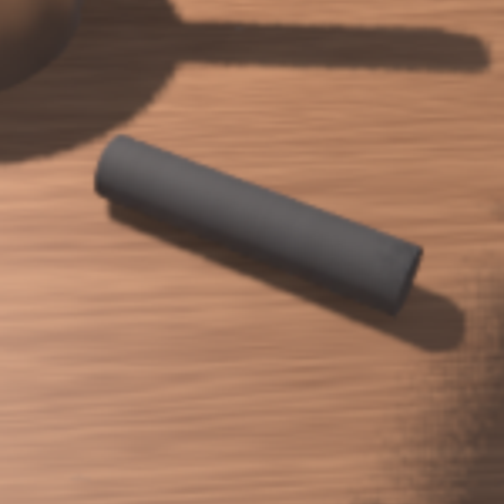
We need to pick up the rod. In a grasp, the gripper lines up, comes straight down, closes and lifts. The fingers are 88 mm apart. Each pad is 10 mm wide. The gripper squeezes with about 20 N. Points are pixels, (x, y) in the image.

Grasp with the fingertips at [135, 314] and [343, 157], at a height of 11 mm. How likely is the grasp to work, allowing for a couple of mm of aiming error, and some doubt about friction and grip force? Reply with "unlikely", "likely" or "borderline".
borderline
